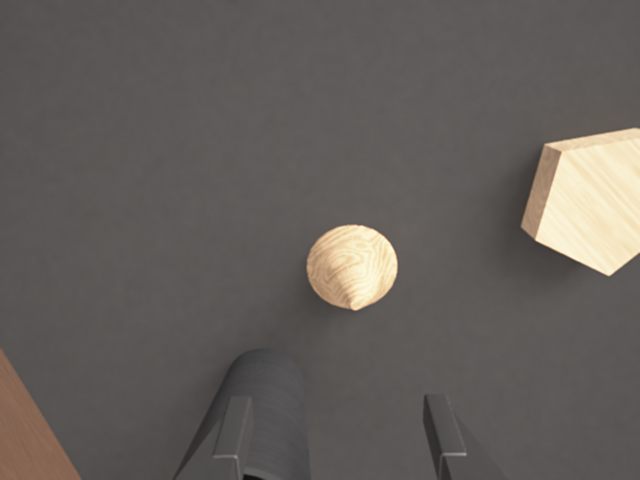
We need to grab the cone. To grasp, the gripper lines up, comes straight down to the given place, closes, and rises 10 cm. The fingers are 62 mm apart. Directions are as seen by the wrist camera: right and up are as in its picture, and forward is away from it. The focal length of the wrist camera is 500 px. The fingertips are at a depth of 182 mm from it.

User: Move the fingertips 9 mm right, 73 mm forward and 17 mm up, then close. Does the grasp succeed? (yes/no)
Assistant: no

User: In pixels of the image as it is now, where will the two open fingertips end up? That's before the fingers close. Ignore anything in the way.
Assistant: (289, 329) and (410, 327)

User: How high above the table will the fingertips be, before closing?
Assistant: 24 mm

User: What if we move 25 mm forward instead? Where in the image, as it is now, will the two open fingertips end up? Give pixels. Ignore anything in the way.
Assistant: (261, 389) and (410, 387)

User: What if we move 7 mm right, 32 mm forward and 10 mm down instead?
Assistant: (279, 408) and (423, 406)

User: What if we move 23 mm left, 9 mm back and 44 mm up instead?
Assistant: (183, 291) and (361, 288)

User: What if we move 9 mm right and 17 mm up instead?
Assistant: (276, 364) and (446, 362)

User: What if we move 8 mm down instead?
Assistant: (253, 433) and (423, 431)

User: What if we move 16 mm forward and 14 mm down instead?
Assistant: (258, 433) and (414, 431)
